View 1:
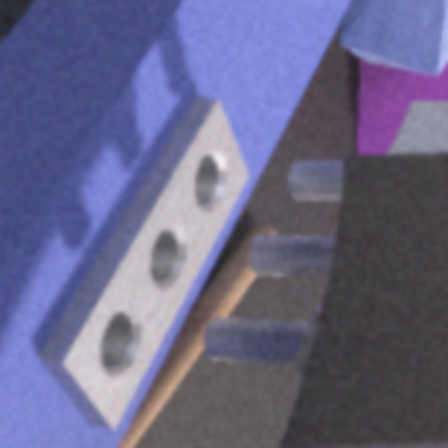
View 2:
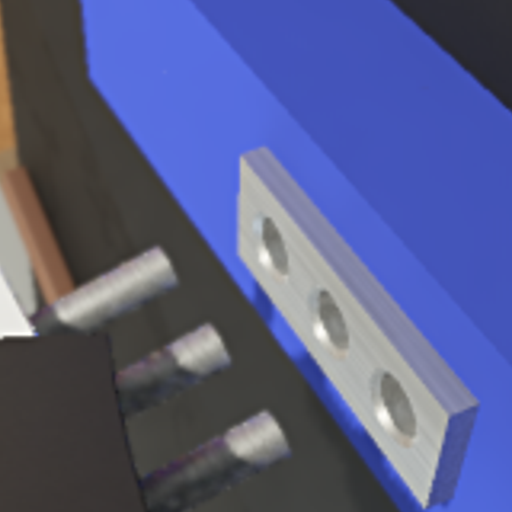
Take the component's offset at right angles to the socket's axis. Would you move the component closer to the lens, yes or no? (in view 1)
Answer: Yes
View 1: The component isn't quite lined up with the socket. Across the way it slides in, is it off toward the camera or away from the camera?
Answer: away
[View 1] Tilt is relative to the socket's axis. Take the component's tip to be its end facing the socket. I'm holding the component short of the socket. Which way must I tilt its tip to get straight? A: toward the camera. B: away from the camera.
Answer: A
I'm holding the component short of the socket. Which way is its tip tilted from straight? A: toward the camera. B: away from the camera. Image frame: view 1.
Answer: B
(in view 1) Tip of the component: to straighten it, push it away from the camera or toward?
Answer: Toward
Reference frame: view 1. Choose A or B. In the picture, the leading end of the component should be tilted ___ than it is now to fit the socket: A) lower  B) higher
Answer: B
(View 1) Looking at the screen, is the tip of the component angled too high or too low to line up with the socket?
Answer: Too low
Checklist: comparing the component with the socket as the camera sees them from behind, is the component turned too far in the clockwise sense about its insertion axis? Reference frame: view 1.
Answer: Yes
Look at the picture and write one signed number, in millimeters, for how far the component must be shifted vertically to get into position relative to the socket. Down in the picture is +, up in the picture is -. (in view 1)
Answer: +2.1 mm
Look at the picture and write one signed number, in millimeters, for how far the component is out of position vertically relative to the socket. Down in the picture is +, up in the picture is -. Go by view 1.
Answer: -2.1 mm
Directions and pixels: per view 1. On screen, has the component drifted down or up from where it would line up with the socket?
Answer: Up
